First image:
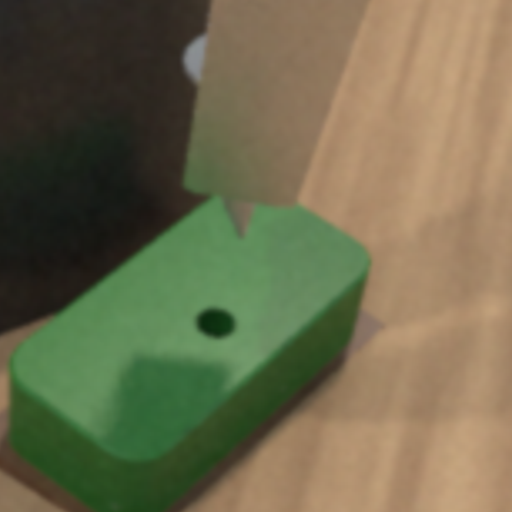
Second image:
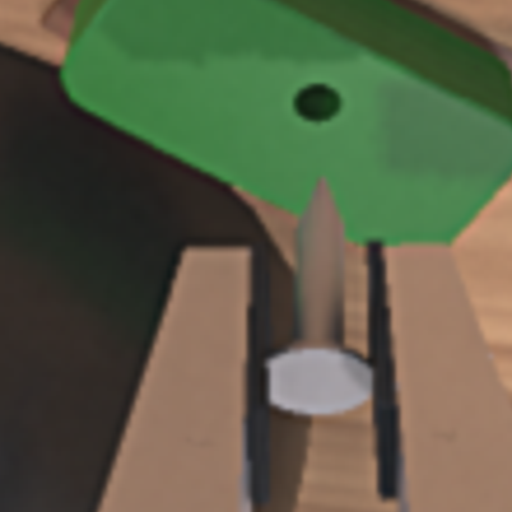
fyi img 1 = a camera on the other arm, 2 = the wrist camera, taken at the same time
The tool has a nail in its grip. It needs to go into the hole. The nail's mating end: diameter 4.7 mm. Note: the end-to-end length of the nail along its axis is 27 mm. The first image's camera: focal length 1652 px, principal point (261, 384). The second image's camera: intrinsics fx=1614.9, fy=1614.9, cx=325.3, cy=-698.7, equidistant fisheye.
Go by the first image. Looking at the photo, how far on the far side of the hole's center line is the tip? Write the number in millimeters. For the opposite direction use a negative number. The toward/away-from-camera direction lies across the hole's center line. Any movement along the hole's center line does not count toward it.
-0.4
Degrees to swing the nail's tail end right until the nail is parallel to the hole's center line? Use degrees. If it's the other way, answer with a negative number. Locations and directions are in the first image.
9
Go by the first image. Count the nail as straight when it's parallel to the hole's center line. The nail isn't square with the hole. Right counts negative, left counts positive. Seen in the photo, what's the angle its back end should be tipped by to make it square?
-9°
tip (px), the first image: (241, 237)
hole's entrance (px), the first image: (215, 323)
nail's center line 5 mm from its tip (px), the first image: (239, 206)
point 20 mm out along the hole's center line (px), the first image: (233, 211)
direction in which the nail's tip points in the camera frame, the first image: [0.03, 0.68, 0.74]
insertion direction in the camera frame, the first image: [-0.12, 0.64, 0.76]
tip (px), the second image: (322, 179)
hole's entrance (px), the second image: (317, 103)
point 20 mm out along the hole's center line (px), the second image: (318, 212)
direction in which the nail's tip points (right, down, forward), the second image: [0.02, -0.26, 0.96]
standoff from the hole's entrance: 16.2 mm
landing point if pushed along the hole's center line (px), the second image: (321, 92)
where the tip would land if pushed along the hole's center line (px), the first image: (226, 327)
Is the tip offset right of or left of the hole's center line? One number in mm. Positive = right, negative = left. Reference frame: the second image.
0.4
